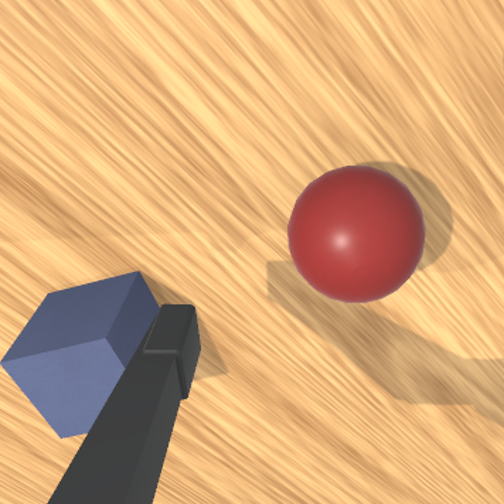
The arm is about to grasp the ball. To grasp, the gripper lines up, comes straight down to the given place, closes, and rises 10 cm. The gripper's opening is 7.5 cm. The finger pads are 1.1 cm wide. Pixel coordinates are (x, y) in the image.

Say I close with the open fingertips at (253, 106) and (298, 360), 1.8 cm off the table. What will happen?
A finger catches its edge, and pushes it aside.
